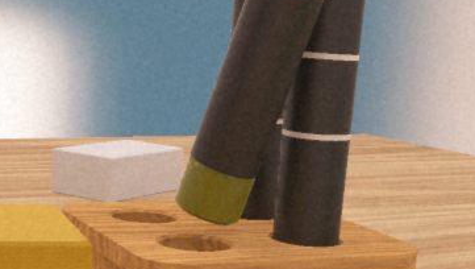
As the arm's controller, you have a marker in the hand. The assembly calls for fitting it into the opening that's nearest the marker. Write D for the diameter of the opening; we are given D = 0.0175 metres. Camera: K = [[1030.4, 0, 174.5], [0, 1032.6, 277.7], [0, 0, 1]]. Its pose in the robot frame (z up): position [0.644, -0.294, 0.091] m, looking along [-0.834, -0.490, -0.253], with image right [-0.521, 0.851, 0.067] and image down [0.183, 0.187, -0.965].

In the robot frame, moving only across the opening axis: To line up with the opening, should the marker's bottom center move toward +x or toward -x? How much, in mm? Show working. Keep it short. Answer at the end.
Move to the right ≈ -2.1 mm, along [-0.49, 0.87, 0.00]
Move further from the camera ≈ -6.6 mm, along [-0.87, -0.49, 0.00]
x: -2.1 × -0.49 + -6.6 × -0.87 = 6.8 mm
So: +x, 6.8 mm
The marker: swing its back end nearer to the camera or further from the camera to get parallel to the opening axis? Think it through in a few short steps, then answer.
If it were straight, the marker would be seen about 79° from end-on
It's seen about 73° from end-on
Its back end leans 79 - 73 = 6° nearer to the camera, so its bottom points further from the camera
So: further
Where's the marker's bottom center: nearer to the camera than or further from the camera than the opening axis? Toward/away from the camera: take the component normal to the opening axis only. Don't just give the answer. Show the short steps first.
Bottom at (205, 211), opening at (194, 242)
Gap along the axis ≈ 6.4 mm
Pushed straight in, it lands at (203, 237)
Its miss has a component of 5.9 px further from the camera
Scale that way ≈ 0.88 px/mm
Offset = 5.9 / 0.88 = 6.7 mm
So: further
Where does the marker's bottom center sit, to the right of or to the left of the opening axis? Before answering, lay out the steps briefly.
Bottom at (205, 211), opening at (194, 242)
Gap along the axis ≈ 6.4 mm
Pushed straight in, it lands at (203, 237)
Its miss has a component of 8.6 px to the right
Scale that way ≈ 4.09 px/mm
Offset = 8.6 / 4.09 = 2.1 mm
So: right
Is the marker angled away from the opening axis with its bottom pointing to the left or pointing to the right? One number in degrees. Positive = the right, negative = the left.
-15
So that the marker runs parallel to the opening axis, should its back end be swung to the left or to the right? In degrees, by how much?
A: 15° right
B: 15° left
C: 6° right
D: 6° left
B
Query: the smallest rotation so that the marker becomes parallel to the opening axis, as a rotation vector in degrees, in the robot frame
[17, 2, 0]
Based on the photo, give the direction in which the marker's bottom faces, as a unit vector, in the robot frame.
[0.04, -0.29, -0.96]
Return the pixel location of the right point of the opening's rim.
(230, 245)
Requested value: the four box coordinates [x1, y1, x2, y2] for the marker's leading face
[177, 198, 233, 225]
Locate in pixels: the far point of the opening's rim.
(195, 234)
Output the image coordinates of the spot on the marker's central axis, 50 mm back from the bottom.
(279, 14)
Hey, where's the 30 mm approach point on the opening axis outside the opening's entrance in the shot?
(203, 117)
